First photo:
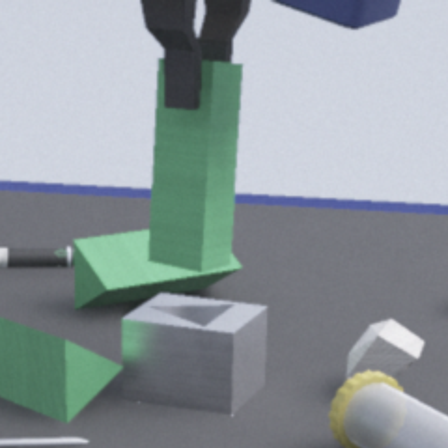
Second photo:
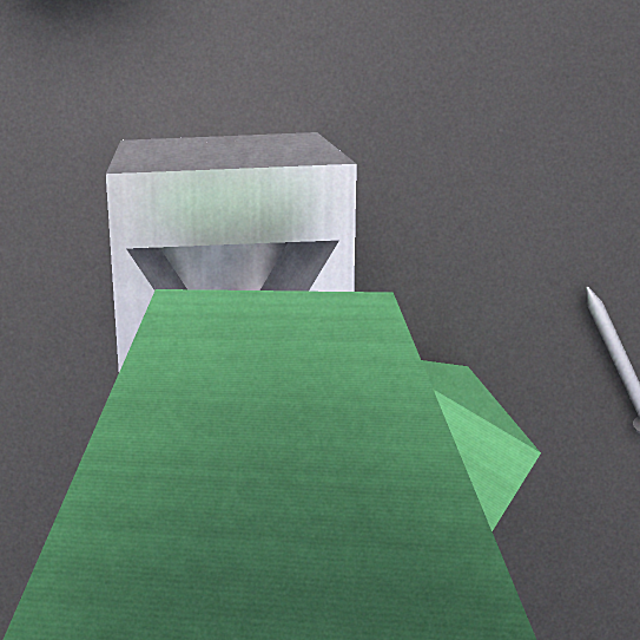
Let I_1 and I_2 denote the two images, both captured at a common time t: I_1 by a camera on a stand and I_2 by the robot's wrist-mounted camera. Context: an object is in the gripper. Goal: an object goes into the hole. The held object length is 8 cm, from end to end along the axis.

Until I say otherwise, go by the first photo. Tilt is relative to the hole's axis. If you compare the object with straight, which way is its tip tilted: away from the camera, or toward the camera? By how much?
Toward the camera, 7 degrees

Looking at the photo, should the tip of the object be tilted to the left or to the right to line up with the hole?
To the right.

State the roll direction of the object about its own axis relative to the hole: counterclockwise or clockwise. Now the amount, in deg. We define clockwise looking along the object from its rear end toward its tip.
0°

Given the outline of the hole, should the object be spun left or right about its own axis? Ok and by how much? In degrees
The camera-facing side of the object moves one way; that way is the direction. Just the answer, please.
0°

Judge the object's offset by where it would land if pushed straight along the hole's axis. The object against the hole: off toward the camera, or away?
toward the camera
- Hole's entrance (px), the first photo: [196, 312]
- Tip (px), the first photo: [193, 266]
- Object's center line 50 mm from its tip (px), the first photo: [200, 139]
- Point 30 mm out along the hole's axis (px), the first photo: [197, 240]
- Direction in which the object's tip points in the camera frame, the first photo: [-0.07, 0.95, 0.29]
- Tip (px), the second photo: [271, 353]
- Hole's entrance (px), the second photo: [233, 302]
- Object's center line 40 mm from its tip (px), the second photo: [269, 542]
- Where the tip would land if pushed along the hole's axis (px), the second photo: [256, 301]
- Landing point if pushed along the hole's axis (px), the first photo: [192, 314]
